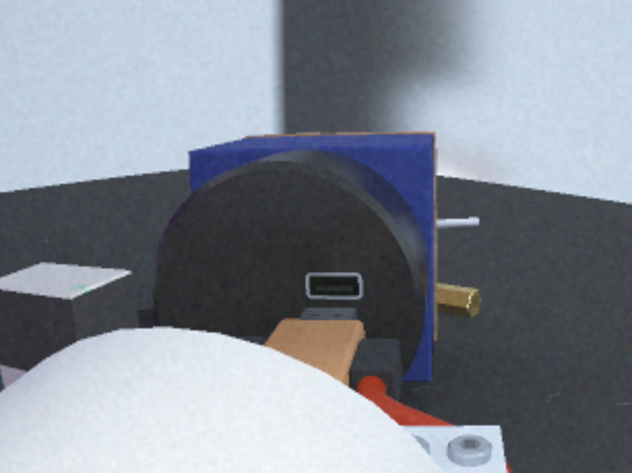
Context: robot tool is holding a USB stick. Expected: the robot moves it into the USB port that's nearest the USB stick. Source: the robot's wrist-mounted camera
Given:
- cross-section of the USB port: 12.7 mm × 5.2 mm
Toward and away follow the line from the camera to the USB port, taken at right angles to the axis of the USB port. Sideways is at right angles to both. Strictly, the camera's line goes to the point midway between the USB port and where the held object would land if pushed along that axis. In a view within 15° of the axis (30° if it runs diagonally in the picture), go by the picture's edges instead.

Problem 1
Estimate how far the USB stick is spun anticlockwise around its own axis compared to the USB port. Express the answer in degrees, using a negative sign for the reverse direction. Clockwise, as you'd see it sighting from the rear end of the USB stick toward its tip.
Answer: 0
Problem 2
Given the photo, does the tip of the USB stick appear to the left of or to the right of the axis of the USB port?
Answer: right
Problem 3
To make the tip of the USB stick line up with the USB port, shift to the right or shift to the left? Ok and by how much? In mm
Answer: 3.0 mm left
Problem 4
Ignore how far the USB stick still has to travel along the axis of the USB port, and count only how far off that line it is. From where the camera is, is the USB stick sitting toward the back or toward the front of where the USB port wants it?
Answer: back
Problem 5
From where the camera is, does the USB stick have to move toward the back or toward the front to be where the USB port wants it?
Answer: front
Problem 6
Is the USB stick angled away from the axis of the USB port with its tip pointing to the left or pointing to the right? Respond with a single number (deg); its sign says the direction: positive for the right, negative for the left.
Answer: 0
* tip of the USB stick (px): [331, 316]
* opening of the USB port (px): [333, 285]
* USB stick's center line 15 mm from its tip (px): [319, 339]
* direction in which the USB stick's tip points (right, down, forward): [0.01, -0.23, 0.97]
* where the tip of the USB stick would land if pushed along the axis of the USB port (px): [340, 298]
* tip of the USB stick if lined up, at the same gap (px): [324, 302]
